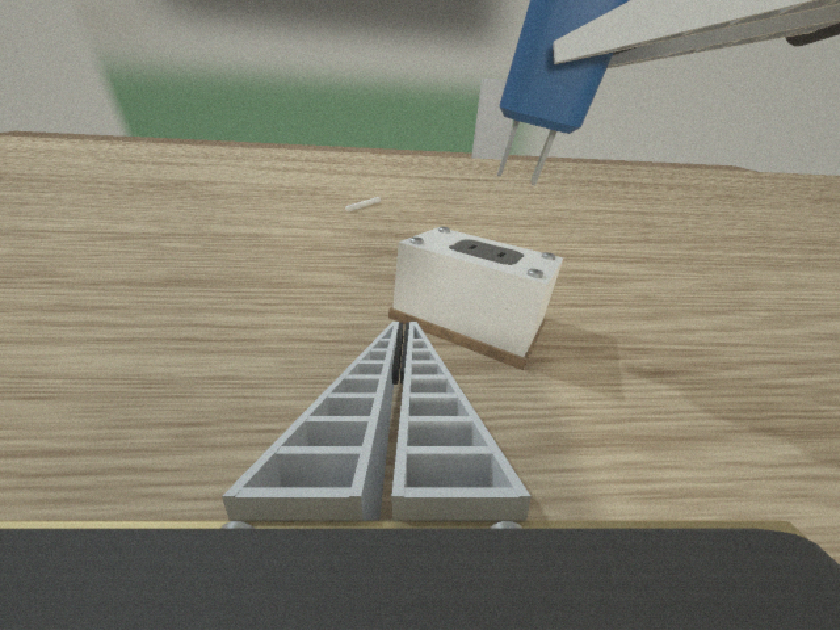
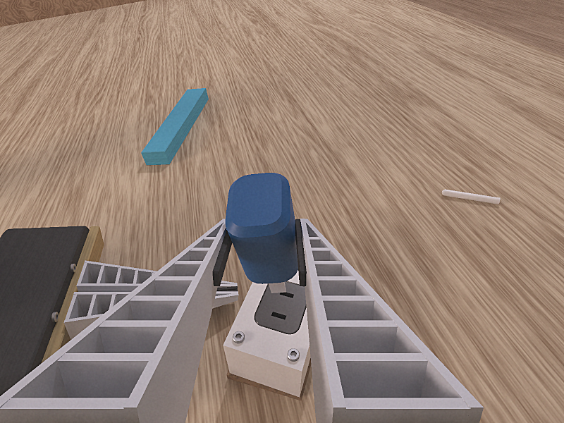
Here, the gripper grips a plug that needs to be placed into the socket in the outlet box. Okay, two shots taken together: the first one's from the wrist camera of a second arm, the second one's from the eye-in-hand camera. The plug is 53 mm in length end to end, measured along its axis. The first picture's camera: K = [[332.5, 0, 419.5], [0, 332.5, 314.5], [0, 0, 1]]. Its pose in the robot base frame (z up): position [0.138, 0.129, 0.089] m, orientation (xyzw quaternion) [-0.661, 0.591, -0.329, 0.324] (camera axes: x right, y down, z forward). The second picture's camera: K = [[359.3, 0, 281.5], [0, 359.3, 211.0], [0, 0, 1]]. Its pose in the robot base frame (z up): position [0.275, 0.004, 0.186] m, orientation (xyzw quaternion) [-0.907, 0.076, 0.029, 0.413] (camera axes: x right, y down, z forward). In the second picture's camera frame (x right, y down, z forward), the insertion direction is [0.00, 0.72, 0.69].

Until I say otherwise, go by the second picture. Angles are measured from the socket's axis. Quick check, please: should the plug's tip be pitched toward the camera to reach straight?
Yes

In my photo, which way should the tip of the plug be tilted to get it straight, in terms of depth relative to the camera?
Toward the camera

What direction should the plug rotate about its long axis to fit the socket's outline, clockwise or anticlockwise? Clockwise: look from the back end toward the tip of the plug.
clockwise

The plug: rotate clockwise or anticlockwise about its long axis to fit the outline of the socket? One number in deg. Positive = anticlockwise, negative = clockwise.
-18.3

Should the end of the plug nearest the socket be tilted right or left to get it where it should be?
left

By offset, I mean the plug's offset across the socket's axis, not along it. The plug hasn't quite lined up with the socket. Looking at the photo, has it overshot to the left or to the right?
It has overshot to the left.

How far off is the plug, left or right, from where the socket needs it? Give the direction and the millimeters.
2 mm left

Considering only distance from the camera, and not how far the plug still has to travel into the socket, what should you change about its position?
Move it farther from the camera

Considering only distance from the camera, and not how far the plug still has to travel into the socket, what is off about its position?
It is too close to the camera
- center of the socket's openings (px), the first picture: (486, 250)
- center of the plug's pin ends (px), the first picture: (515, 179)
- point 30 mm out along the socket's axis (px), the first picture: (503, 173)
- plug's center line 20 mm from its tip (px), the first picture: (538, 118)
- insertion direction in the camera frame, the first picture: [-0.11, 0.87, 0.48]
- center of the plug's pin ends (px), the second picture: (278, 278)
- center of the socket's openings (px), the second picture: (282, 304)
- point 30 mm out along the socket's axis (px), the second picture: (283, 267)
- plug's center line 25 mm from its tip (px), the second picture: (270, 245)
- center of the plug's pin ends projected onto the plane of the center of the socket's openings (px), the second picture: (279, 313)
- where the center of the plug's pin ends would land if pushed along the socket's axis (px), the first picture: (498, 253)

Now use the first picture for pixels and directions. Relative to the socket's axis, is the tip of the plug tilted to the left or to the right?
left

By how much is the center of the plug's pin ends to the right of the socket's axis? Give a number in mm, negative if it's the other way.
5
